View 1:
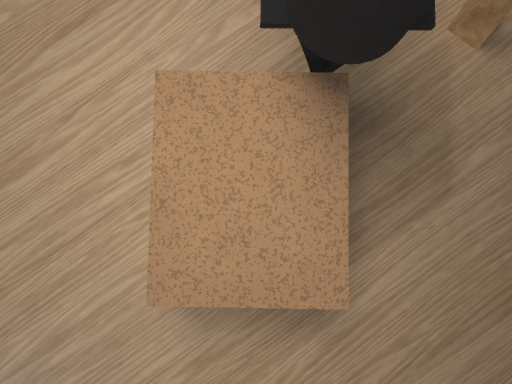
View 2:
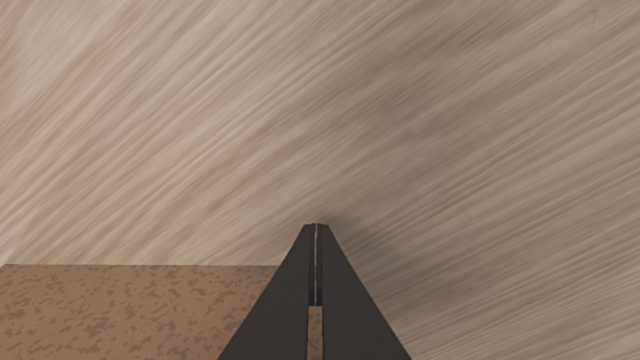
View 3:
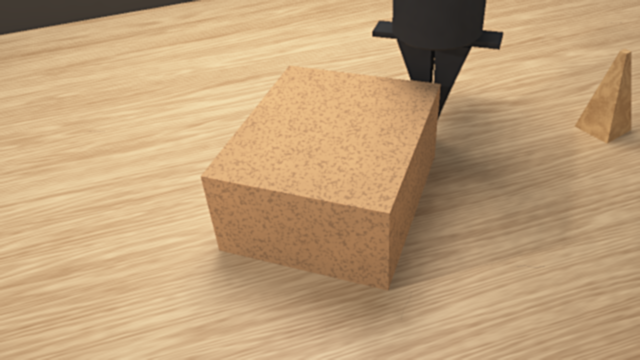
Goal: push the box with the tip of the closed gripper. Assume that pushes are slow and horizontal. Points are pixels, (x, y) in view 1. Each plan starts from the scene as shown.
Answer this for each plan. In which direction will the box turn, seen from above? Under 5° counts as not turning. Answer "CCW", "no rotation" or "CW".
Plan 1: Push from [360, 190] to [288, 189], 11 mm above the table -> no rotation
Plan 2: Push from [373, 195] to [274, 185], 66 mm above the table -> no rotation
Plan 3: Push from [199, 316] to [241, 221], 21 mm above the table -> no rotation
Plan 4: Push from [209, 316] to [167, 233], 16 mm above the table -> CW
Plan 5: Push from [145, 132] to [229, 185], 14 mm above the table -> no rotation
